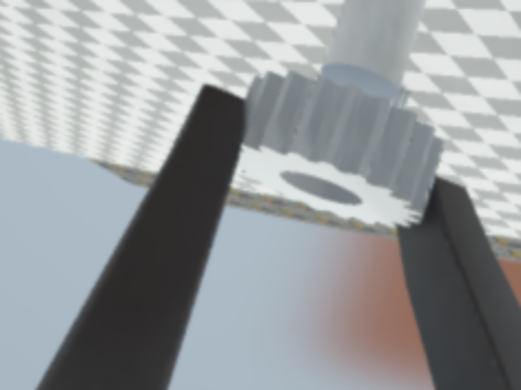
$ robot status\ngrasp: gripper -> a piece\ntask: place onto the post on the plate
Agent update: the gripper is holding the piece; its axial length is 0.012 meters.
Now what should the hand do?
Shift the piece 2 mm away from the camera. Then slide it straight on.
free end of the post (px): (359, 81)
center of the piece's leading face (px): (346, 117)
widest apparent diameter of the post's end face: 82 px
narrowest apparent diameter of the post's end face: 27 px
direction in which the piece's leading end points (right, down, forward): [0.34, -0.86, 0.37]
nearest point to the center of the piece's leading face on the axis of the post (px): (346, 121)
